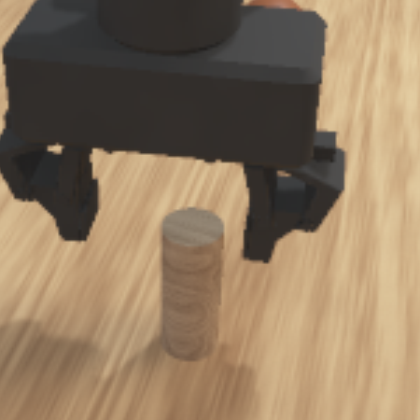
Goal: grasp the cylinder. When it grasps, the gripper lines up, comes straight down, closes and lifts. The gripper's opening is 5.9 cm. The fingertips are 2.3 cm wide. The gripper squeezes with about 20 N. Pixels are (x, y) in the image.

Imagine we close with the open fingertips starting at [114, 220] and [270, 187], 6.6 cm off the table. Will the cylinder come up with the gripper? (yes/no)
no
